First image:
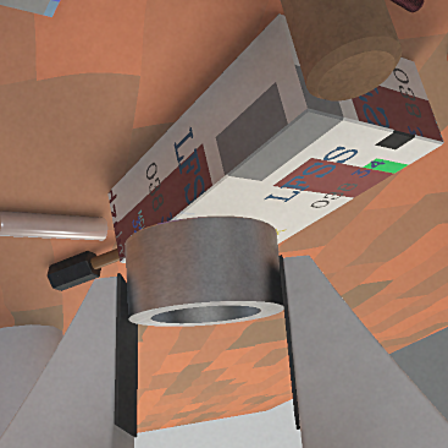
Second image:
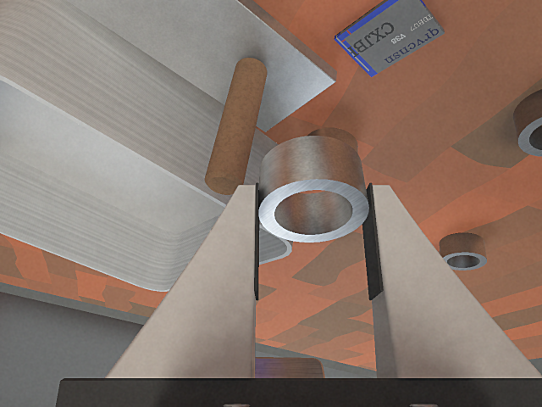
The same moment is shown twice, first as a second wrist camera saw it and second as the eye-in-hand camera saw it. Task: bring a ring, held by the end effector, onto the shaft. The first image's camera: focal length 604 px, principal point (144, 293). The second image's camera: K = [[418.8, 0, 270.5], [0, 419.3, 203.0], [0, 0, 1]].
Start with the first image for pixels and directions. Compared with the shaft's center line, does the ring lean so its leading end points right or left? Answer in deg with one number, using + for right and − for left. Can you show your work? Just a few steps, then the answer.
Leading end at (199, 239)
10 mm back along its center line: (203, 292)
If it were straight, that would be at (211, 290)
The difference has a component of 8.1 px left
At about 5.49 px/mm, that's 8.1 / 5.49 = 1.5 mm
Its tail end leans asin(1.5 / 10) = 9° that way, so its leading end points right
Answer: 9

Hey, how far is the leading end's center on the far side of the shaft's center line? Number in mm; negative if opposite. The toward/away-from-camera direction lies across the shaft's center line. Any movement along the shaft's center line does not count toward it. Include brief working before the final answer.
The first image: leading end at (199, 239), shaft at (355, 77)
The second image: leading end at (310, 171), shaft at (222, 186)
Let g be the gap along the axis, d the offset away from the first image's camera, and s the offset to the right in the first image
s ≈ -29.9 mm
In the first image it looks 15.8 mm out along the axis: 0.86 g + 0.5 d + 0.09 s = 15.8
In the second image it looks -9.7 mm out along the axis: 0.85 g - 0.51 d + 0.15 s = -9.7
Solving: g = 7.9 mm, d = 23.4 mm
Answer: 23.4

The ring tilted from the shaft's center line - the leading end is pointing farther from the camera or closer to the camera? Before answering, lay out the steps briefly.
Leading end at (199, 239)
10 mm back along its center line: (203, 292)
If it were straight, that would be at (211, 290)
The difference has a component of 1.3 px farther from the camera
At about 1.75 px/mm, that's 1.3 / 1.75 = 0.7 mm
Its tail end leans asin(0.7 / 10) = 4° that way, so its leading end points closer to the camera
Answer: closer

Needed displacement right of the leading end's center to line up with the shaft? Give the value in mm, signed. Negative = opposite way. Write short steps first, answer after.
Leading end at (199, 239), shaft at (355, 77)
Gap along the axis ≈ 7.9 mm
Pushed straight on, it lands at (191, 201)
Its miss has a component of 186.8 px left
Scale that way ≈ 6.25 px/mm
Offset = 186.8 / 6.25 = 29.9 mm
Answer: 29.9
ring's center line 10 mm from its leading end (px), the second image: (312, 200)
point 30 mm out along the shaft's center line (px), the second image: (202, 267)
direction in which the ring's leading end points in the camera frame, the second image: [0.00, -0.81, 0.59]
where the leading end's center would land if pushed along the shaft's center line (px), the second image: (312, 149)

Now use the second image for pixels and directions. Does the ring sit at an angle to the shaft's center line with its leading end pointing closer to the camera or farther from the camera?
farther

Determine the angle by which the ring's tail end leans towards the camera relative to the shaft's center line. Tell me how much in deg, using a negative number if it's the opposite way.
6
